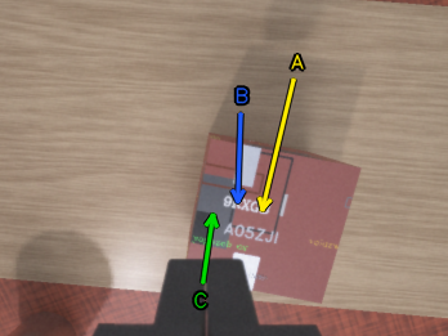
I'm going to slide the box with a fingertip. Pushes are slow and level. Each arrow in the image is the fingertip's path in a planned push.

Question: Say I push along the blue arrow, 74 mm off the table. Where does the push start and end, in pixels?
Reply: From (240, 114) to (237, 201)

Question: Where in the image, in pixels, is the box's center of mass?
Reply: (256, 204)

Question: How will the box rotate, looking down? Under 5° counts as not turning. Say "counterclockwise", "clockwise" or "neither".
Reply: counterclockwise
